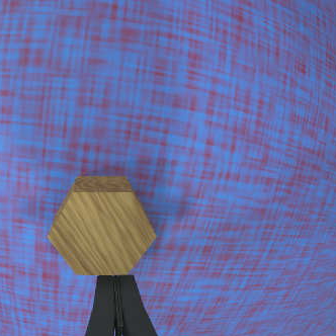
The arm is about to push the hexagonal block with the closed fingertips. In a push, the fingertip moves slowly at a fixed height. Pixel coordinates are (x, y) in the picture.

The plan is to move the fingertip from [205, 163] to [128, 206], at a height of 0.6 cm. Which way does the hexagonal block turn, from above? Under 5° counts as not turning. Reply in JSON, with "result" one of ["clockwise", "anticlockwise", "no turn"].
{"result": "no turn"}
